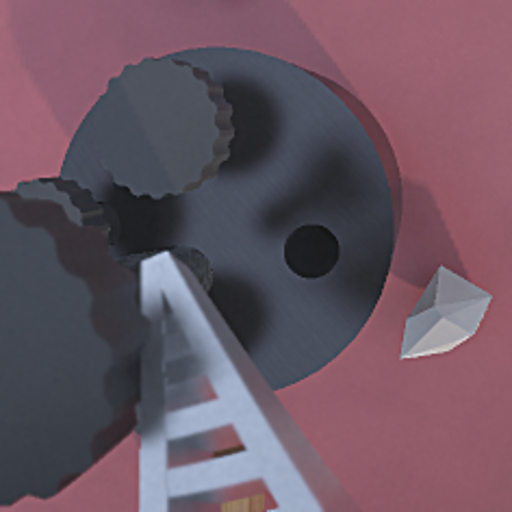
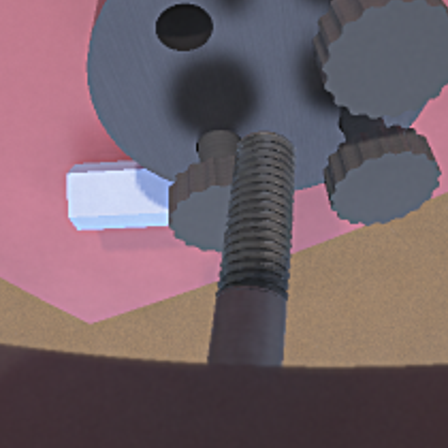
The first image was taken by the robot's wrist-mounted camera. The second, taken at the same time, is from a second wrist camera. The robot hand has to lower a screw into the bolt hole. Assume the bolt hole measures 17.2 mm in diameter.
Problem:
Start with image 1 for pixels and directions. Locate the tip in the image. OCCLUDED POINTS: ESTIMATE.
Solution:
(182, 274)
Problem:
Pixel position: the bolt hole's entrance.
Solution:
(311, 251)
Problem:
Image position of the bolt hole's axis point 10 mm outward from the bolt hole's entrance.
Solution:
(303, 259)
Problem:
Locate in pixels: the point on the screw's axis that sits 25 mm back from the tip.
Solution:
(147, 289)
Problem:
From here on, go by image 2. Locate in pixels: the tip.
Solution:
(266, 150)
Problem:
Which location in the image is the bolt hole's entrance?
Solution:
(184, 28)
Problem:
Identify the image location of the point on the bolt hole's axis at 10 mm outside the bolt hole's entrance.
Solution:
(185, 47)
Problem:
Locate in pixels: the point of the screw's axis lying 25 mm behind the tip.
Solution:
(258, 230)
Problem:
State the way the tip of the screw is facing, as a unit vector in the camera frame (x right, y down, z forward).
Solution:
[0.14, -0.80, 0.59]
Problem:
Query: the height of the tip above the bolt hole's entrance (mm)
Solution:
39
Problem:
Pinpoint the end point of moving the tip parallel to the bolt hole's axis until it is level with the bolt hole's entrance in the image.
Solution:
(248, 60)
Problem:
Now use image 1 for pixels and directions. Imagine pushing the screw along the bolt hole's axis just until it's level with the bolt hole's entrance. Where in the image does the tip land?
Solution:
(237, 243)
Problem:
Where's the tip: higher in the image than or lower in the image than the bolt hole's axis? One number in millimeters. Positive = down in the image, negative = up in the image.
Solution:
-2
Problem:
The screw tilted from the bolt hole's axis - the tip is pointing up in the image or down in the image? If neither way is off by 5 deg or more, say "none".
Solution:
Down
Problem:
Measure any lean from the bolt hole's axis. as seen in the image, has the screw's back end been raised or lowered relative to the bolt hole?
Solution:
it's been raised.
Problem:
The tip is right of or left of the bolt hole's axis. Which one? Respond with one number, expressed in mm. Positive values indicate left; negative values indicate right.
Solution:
24
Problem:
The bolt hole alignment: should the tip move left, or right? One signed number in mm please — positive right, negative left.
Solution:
24
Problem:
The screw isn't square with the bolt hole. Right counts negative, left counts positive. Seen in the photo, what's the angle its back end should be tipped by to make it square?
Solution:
8.8°
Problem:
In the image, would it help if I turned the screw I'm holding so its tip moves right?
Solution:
Yes
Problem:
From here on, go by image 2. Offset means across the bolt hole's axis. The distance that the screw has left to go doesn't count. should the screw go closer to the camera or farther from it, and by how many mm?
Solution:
closer to the camera, 16 mm
